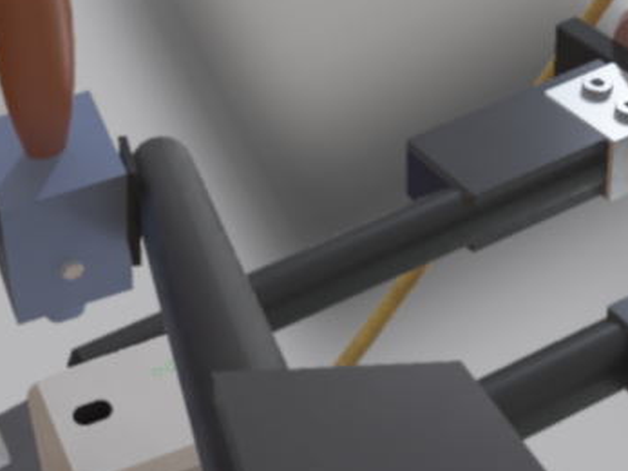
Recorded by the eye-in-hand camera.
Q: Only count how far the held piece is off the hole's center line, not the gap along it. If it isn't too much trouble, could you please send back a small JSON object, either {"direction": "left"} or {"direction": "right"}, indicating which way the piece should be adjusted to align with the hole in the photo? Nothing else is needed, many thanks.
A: {"direction": "right"}
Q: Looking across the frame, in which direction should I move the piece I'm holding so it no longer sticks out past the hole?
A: To the right.
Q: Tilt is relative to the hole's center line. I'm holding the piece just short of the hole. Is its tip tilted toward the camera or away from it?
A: Away from the camera.
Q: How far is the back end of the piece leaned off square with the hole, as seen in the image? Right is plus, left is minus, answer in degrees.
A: 2.0°
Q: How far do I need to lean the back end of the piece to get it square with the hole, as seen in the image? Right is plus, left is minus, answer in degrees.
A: -2.0°
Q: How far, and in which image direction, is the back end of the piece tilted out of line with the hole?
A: 2.0° to the right
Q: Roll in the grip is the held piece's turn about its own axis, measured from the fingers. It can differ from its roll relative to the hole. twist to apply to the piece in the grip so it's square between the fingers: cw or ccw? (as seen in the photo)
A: cw
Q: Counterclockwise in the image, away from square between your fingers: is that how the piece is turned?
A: Yes
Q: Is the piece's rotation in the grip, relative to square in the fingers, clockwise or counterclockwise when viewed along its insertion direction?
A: Counterclockwise
